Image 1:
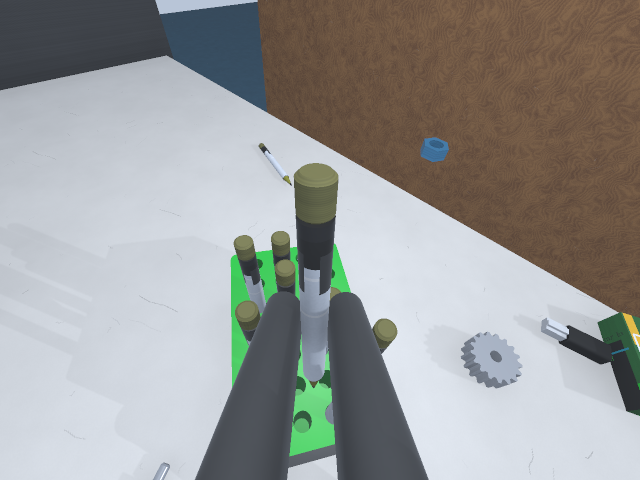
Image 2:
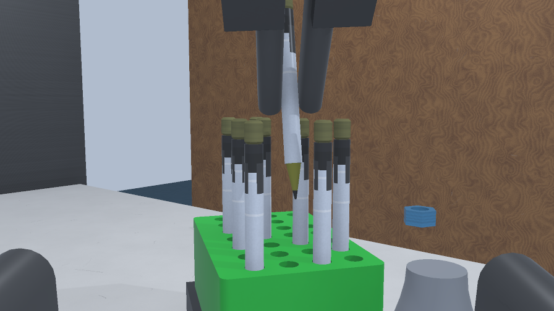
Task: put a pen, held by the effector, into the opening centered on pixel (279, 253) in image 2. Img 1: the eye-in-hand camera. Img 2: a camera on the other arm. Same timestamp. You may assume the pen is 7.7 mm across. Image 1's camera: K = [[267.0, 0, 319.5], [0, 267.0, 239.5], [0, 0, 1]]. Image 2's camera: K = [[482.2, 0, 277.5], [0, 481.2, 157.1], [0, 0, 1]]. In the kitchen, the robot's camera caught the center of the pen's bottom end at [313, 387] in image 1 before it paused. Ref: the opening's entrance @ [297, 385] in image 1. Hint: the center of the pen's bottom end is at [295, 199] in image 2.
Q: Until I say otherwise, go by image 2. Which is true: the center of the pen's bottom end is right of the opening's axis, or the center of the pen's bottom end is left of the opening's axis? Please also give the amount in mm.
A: right, 7.1 mm
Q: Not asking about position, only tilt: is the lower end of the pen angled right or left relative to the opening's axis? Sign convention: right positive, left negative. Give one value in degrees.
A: 3
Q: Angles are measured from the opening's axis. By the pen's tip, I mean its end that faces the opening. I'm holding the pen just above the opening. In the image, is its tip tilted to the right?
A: Yes
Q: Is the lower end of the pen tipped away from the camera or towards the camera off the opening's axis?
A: towards
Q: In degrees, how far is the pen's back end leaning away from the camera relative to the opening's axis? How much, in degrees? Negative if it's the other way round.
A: 10
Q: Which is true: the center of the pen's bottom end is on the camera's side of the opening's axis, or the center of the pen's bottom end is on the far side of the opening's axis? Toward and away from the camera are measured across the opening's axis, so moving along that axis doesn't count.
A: camera's side
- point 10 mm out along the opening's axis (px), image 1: [297, 381]
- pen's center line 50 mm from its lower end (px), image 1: [314, 316]
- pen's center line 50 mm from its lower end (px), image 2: [289, 86]
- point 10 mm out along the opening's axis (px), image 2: [279, 232]
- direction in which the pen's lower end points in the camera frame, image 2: [0.06, 1.00, -0.07]
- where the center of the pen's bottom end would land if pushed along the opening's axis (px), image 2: [295, 257]
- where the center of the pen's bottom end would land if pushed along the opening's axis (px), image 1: [310, 398]
